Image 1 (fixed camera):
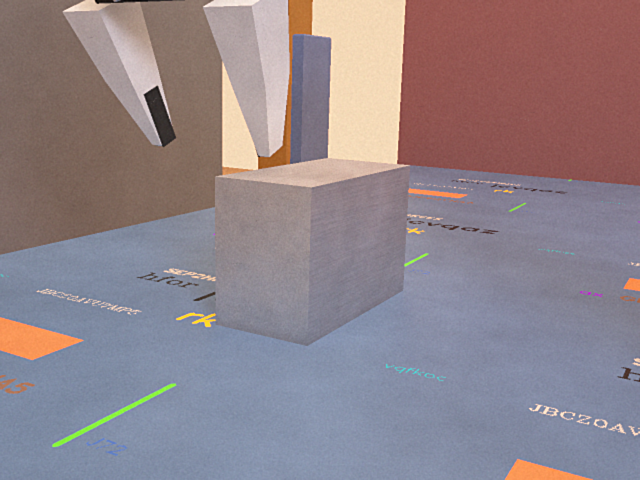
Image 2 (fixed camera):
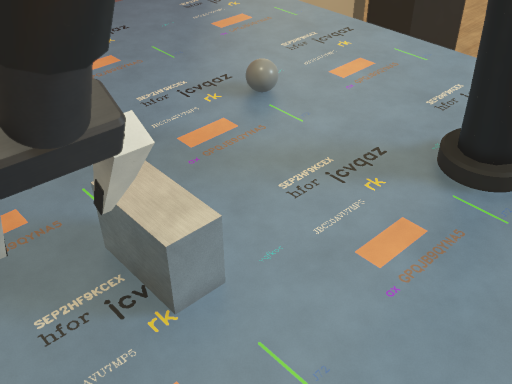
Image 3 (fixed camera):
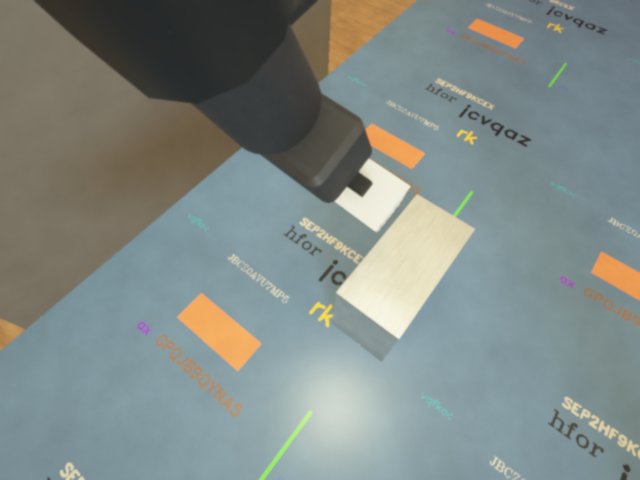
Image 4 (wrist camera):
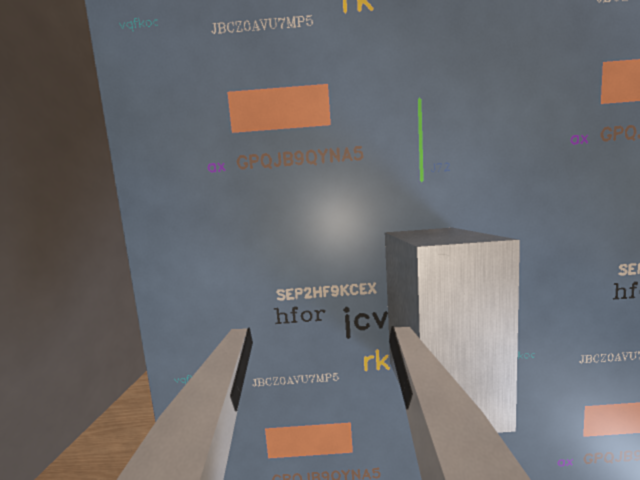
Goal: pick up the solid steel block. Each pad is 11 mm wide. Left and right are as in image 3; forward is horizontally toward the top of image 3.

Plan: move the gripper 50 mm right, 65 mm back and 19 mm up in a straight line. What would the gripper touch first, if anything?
Nothing
